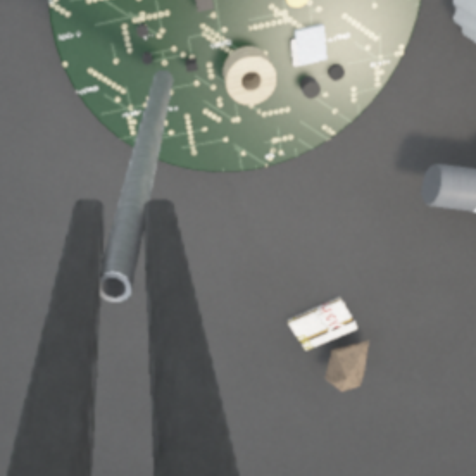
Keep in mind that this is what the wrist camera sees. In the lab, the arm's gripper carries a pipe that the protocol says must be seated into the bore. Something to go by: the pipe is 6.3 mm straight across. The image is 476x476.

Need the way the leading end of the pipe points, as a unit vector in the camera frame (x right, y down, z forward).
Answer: [0.12, -0.50, 0.86]
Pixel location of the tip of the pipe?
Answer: [163, 80]
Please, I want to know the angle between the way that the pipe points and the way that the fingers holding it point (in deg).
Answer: 7°
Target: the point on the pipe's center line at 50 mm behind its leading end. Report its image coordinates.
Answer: [148, 141]
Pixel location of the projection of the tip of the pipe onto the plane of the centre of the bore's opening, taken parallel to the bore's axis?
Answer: [163, 77]
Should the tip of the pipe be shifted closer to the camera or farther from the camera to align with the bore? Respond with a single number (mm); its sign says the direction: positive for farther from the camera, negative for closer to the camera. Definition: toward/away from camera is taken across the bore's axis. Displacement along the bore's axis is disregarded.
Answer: 7.9
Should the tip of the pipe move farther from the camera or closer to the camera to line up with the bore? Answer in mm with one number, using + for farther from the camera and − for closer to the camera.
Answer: 7.9
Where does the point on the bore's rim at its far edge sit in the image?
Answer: [252, 90]
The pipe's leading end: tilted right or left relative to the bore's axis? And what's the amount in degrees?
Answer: right, 4°
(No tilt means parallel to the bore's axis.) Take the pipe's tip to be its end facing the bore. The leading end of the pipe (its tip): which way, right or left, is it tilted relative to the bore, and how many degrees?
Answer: Right, 4°
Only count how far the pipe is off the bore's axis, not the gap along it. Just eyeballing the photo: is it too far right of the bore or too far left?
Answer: It's too far left.
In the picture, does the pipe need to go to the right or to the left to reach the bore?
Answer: It needs to go to the right.
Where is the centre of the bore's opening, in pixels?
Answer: [251, 81]
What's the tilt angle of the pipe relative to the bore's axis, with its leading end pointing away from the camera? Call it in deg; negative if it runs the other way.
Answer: 1
